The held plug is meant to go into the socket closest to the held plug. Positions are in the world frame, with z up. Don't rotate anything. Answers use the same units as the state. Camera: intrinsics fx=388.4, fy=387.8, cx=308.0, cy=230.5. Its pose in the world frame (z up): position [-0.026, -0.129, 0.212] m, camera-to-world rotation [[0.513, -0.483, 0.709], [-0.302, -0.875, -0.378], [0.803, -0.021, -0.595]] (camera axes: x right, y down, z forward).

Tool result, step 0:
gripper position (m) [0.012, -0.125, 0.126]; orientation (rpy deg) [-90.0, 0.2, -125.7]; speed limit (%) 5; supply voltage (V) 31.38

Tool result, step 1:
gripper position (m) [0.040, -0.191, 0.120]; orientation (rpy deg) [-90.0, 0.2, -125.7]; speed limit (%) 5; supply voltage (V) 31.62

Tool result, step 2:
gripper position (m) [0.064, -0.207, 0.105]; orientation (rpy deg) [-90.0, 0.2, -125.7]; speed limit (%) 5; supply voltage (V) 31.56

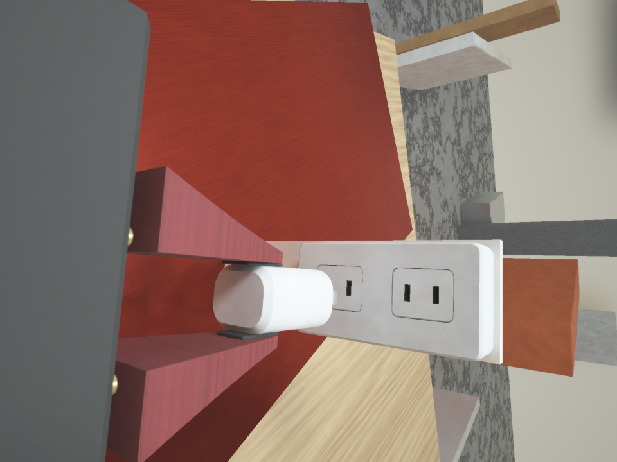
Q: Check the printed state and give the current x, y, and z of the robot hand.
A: [0.064, -0.207, 0.105]
